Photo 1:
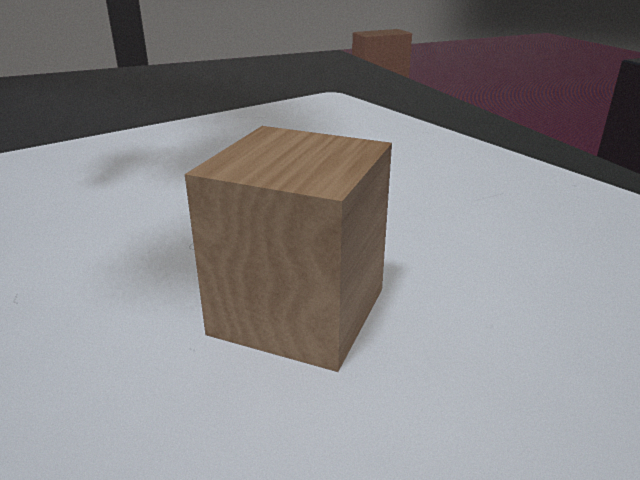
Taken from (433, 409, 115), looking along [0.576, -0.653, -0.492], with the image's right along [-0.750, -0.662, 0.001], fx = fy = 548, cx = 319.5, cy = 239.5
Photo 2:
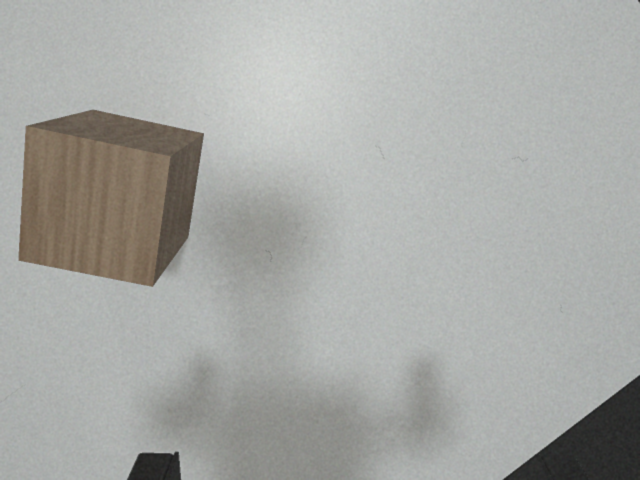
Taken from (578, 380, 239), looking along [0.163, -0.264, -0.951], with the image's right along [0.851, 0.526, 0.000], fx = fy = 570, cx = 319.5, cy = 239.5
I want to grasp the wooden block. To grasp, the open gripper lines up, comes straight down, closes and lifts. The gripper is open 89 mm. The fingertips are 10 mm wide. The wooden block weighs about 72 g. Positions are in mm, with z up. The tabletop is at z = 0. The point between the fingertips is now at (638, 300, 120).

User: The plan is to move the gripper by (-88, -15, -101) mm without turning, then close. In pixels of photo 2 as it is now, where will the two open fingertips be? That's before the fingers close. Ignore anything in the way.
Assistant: (27, 225) and (248, 227)

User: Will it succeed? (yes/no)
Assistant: yes
